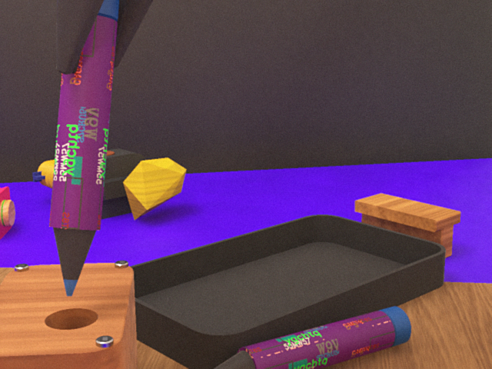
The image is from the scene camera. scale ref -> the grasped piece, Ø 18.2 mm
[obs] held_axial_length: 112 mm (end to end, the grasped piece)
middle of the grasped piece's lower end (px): [69, 296]
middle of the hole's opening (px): [71, 318]
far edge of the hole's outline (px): [70, 308]
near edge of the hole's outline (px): [72, 329]
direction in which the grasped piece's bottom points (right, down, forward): [-0.08, 1.00, -0.03]
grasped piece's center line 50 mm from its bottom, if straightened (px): [60, 160]
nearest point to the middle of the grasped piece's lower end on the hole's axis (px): [70, 295]
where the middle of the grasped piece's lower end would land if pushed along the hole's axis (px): [70, 319]

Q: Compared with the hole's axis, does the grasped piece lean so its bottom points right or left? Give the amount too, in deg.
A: left, 8°

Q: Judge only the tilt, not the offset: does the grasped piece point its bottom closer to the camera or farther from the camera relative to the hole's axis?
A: closer

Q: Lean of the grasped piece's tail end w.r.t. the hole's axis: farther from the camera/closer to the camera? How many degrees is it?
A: farther, 14°
